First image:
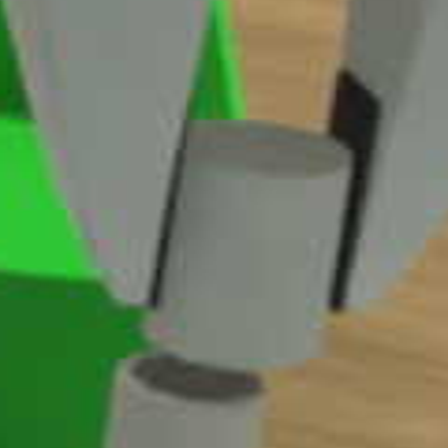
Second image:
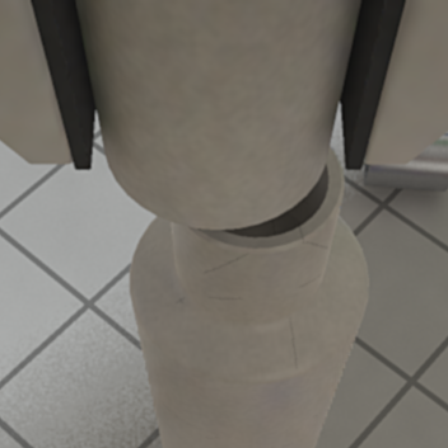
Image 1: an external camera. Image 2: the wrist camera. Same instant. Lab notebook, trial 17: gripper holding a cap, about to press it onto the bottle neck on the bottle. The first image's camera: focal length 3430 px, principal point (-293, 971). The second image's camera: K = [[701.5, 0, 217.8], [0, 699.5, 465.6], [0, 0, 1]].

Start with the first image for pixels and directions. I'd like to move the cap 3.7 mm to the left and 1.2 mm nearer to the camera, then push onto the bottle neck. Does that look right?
Yes. It's already straight, so go ahead.
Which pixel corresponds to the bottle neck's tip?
(192, 376)
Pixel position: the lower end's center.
(230, 338)
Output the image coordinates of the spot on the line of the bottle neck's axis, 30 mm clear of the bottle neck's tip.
(233, 122)
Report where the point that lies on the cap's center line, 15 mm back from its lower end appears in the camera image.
(250, 212)
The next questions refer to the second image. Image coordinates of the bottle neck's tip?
(256, 176)
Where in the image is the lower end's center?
(216, 138)
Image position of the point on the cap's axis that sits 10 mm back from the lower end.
(217, 39)
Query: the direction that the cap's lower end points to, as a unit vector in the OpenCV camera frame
[-0.01, 0.33, 0.95]
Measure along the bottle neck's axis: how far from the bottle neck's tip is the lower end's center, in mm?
4.8 mm
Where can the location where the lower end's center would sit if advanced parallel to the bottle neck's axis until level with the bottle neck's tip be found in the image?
(216, 175)
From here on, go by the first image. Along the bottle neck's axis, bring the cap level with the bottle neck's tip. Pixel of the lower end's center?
(224, 377)
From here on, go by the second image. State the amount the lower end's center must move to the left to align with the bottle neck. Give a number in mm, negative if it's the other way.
-3.9
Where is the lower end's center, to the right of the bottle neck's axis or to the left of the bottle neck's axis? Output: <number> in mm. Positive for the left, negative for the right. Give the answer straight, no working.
3.9
